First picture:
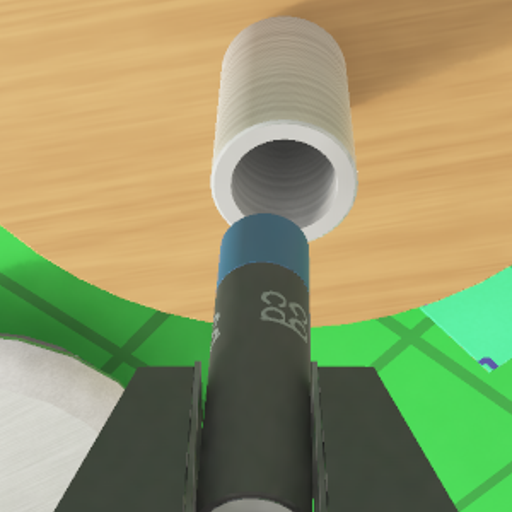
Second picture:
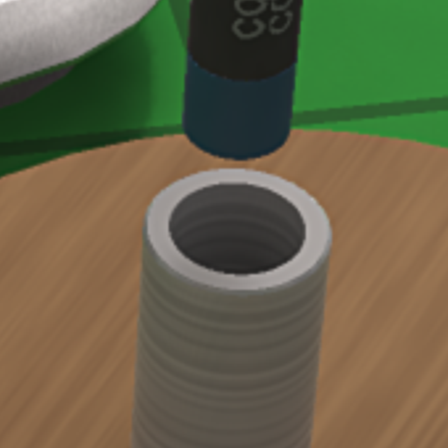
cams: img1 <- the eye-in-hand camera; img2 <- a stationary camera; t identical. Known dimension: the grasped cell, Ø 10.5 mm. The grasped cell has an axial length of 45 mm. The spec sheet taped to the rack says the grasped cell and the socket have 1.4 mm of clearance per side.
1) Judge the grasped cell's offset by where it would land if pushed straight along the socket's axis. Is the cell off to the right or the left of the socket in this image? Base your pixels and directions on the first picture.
The left

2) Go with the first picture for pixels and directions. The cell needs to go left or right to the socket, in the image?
Right

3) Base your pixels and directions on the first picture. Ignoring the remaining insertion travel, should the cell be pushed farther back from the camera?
No.

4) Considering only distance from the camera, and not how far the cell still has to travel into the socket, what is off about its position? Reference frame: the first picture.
It is too far from the camera

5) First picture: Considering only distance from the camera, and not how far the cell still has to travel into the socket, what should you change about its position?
Move it closer to the camera
